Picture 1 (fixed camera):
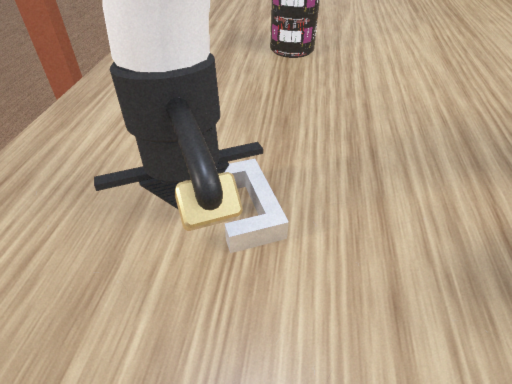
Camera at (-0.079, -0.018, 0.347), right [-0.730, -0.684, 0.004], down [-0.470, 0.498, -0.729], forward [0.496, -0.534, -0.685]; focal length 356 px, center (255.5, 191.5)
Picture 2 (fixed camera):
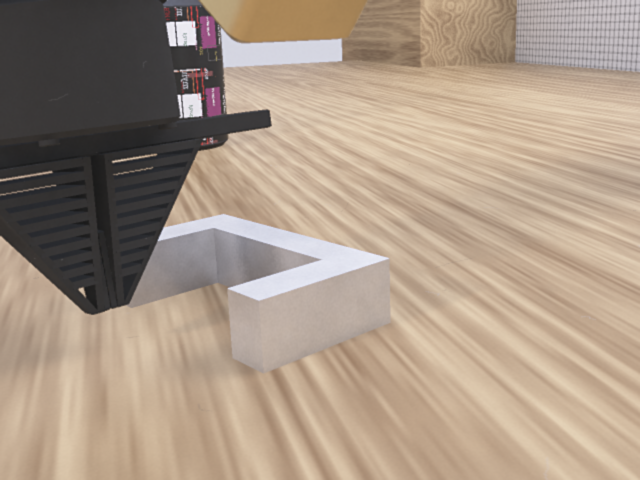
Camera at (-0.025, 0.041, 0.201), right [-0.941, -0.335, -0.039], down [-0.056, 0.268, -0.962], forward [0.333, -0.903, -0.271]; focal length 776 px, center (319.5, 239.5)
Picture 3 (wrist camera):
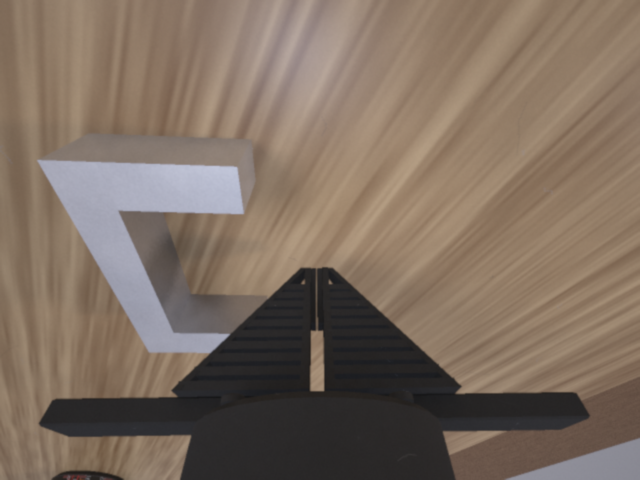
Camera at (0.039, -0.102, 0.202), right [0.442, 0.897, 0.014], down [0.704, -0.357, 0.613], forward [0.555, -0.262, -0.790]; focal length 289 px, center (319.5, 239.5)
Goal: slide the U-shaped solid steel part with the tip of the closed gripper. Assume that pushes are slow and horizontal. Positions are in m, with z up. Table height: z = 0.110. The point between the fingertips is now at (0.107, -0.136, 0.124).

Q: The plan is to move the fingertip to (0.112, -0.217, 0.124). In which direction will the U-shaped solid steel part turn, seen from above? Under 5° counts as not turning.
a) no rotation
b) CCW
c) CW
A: c

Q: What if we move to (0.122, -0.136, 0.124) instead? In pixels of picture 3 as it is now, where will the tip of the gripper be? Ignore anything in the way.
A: (334, 296)

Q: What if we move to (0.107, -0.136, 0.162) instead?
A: (317, 370)

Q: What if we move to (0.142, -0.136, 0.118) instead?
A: (350, 312)

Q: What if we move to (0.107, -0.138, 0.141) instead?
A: (310, 311)

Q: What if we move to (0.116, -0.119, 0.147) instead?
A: (378, 326)
